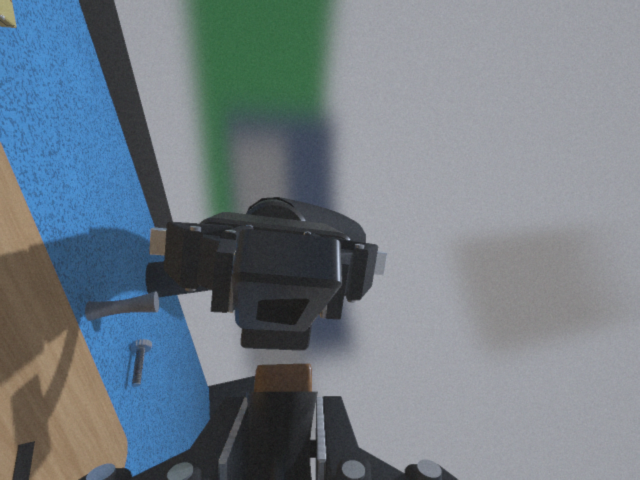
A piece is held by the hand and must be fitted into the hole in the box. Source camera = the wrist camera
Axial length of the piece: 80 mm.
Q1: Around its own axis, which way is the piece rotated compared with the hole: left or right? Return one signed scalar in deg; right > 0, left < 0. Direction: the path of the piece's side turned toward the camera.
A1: -6
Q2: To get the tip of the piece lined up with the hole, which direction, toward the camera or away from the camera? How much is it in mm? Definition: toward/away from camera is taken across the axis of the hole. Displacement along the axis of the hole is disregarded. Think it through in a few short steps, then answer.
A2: Tip at [283, 368], hole at [279, 312]
Gap along the axis ≈ 19.1 mm
Pushed straight in, it lands at [286, 309]
Its miss has a component of 3.3 px toward the camera
Scale that way ≈ 0.82 px/mm
Offset = 3.3 / 0.82 = 4.0 mm
So: 4.0 mm away
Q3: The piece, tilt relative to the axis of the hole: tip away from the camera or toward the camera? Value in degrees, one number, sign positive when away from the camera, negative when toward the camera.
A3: -3
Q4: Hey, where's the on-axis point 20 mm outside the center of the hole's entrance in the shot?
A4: [275, 372]
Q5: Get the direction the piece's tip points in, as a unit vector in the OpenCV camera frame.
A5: [-0.01, -0.89, 0.46]
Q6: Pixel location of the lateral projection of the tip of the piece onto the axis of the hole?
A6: [276, 369]
